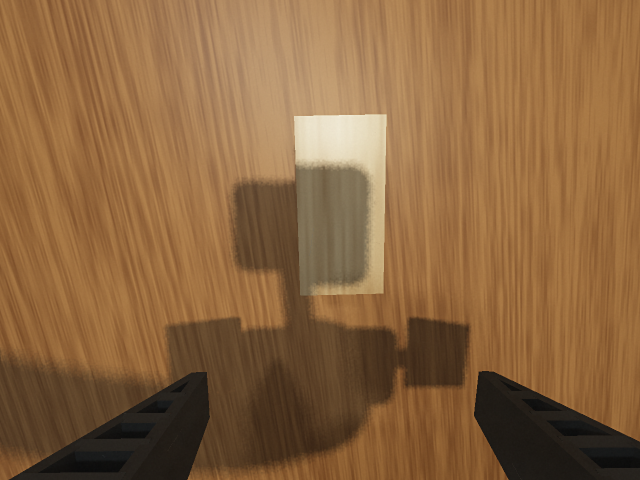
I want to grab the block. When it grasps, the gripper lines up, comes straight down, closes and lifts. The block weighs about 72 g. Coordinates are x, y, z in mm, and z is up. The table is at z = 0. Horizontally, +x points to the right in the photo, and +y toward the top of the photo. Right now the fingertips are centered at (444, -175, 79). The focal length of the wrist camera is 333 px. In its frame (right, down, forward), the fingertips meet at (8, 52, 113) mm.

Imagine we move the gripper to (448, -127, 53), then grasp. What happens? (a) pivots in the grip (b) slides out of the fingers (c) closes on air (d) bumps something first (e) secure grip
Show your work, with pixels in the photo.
Open fingertips: (231, 240) and (465, 241)
Their height above the table: 53 mm
Way in: clear.
Between the pads: nothing. They close 2 mm short of it.
Answer: c
